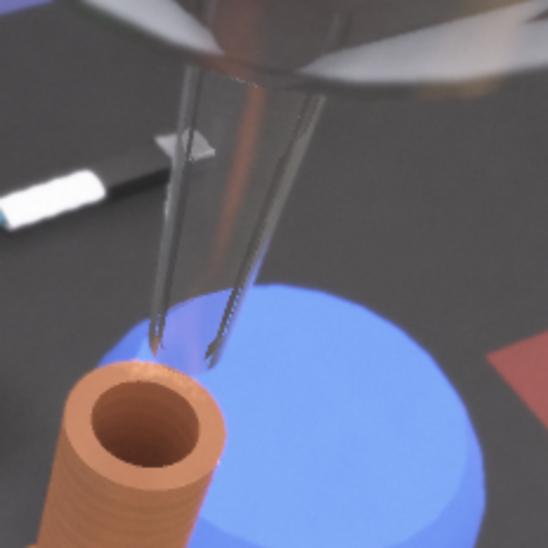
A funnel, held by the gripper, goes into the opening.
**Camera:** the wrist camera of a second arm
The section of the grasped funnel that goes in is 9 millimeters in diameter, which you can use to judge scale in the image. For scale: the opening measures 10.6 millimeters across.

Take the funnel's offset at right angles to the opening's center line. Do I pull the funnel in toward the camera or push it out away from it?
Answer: Pull it in toward the camera, 1.1 mm.

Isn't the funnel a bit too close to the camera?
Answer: No

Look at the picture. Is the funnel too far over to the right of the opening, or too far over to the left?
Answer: right

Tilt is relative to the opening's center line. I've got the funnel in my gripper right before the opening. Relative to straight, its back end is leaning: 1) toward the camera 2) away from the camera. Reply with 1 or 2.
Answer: 1

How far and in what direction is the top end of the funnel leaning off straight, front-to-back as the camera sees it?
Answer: 19.9° toward the camera
